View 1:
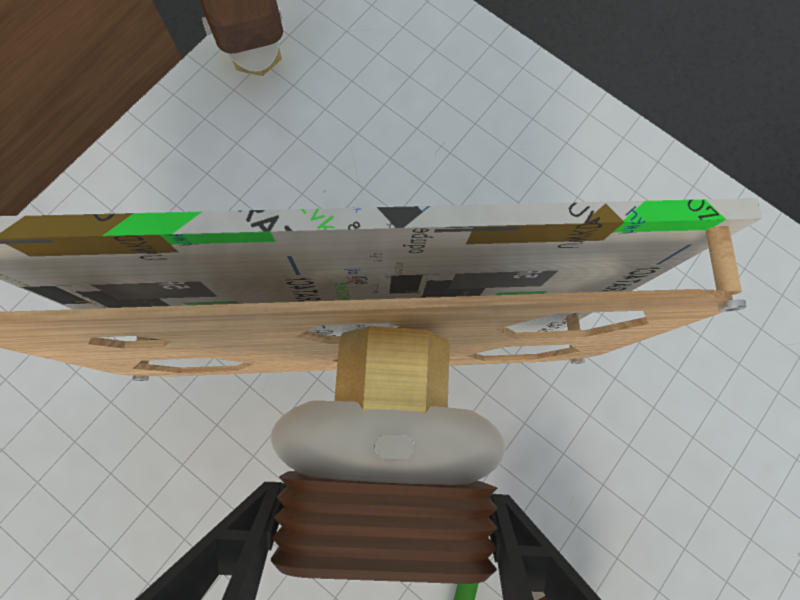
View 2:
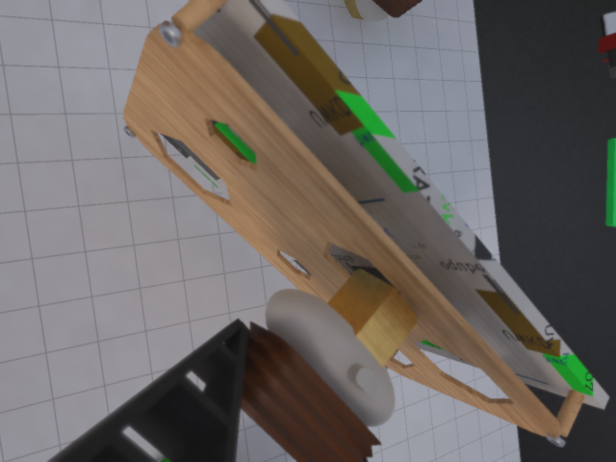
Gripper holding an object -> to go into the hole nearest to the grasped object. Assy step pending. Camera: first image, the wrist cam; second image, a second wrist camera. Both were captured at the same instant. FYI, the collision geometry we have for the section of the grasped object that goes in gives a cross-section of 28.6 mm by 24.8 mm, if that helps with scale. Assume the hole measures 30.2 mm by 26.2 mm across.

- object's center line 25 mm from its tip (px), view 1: [389, 435]
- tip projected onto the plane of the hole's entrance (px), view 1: [395, 330]
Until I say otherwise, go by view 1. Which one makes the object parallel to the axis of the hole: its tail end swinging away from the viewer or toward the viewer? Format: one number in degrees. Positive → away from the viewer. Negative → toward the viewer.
0
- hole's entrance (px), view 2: [359, 273]
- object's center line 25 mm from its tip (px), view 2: [335, 355]
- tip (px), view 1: [395, 336]
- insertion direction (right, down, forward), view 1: [-0.04, -0.97, 0.23]
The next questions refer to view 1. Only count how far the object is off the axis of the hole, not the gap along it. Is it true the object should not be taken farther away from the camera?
No
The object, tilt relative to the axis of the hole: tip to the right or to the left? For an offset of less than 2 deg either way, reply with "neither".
right
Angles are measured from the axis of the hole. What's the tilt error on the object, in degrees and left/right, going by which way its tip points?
6° right
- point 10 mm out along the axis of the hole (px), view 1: [356, 372]
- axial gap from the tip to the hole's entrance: 1.5 mm
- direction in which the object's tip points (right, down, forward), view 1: [0.05, -0.97, 0.24]
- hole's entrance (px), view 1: [355, 334]
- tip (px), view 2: [382, 297]
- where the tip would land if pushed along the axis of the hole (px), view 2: [385, 294]
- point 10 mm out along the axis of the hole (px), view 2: [342, 297]
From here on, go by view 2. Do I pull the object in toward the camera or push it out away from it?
Pull it in toward the camera, 2.1 mm.
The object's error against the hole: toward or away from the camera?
Away
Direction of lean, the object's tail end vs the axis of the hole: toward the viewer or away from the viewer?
toward
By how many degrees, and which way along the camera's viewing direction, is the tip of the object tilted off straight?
3° away from the camera
